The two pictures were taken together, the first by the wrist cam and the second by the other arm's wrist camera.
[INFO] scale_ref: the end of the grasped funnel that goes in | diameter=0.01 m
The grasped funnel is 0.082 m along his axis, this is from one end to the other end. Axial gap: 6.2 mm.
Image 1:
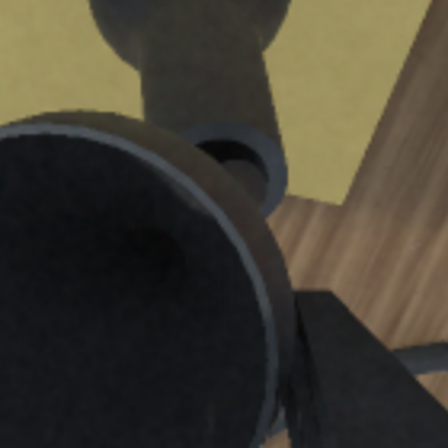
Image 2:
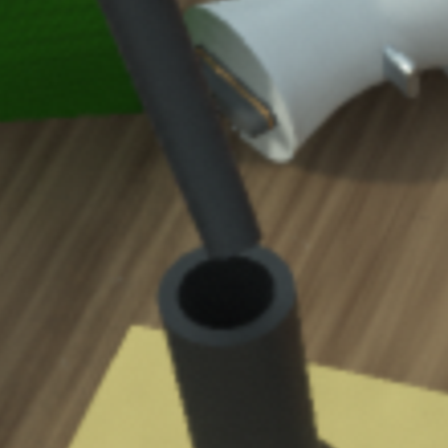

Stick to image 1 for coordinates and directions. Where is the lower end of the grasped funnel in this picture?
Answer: (236, 189)
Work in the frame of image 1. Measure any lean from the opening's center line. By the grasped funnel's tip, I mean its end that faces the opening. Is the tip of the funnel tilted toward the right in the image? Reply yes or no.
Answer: yes
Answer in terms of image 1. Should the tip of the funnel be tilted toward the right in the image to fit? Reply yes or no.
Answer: no
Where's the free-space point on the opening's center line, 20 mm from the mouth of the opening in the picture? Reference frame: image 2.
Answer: (205, 187)
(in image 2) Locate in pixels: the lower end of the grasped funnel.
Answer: (235, 245)
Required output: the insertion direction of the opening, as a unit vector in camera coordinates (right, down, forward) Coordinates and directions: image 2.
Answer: [0.03, 0.54, 0.84]
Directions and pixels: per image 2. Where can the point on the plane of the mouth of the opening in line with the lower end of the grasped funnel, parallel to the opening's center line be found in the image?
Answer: (241, 276)
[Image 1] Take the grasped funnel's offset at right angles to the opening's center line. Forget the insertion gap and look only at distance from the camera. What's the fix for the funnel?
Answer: Move it away from the camera.
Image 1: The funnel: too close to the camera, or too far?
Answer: Too close
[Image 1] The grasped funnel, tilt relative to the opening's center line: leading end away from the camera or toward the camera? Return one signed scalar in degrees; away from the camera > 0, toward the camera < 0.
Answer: 28
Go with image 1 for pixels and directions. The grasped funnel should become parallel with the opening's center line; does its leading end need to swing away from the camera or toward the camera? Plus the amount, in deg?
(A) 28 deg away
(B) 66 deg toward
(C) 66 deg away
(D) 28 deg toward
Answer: D
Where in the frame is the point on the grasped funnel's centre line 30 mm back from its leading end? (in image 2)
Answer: (150, 31)
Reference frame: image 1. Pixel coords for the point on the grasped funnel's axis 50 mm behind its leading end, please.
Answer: (145, 267)
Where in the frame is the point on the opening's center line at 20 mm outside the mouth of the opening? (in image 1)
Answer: (232, 270)
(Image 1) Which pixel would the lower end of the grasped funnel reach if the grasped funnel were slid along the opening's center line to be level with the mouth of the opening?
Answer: (232, 163)
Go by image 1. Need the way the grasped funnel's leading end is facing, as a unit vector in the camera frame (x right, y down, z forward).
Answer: [0.31, -0.12, 0.94]
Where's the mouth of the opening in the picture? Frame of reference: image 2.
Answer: (226, 292)
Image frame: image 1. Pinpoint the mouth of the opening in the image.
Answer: (218, 180)
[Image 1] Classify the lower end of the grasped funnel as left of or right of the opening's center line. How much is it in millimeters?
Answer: Right, 2.2 mm
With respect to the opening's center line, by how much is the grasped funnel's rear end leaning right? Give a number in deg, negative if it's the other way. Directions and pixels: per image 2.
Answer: -11
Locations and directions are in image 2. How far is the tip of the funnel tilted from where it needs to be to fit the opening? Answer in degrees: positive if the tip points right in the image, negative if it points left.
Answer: +11°
